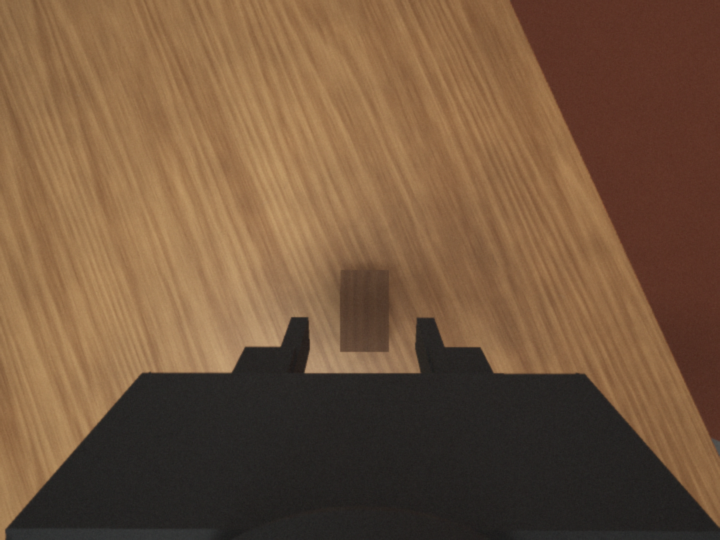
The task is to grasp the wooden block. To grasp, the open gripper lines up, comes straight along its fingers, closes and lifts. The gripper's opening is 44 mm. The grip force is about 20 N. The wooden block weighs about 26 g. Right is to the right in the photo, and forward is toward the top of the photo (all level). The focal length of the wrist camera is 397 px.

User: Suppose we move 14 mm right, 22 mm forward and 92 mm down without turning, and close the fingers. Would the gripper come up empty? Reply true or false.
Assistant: true

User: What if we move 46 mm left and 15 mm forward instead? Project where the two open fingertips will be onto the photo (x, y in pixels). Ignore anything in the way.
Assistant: [199, 296] and [304, 296]

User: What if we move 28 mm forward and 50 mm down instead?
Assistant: [322, 273] and [402, 273]
